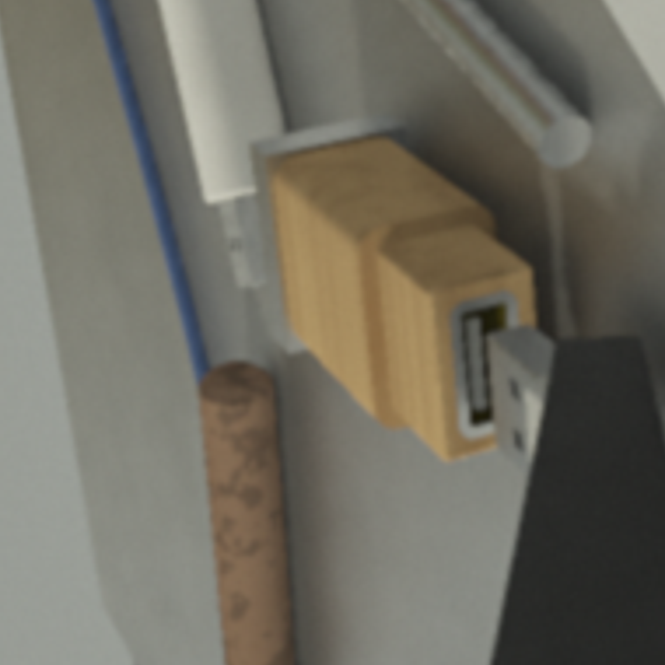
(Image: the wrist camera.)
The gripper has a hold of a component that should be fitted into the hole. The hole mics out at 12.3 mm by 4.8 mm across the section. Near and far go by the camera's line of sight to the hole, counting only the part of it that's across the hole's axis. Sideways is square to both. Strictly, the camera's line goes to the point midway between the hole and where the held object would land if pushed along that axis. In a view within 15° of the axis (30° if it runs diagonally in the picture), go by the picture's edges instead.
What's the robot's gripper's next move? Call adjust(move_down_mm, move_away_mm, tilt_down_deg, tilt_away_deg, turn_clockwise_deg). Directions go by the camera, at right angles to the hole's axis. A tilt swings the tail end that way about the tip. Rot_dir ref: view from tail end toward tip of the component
adjust(0.1, 0.0, 0, 0, 0)
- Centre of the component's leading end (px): [512, 385]
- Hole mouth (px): [488, 365]
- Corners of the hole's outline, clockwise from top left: [460, 313], [506, 301], [515, 415], [470, 428]
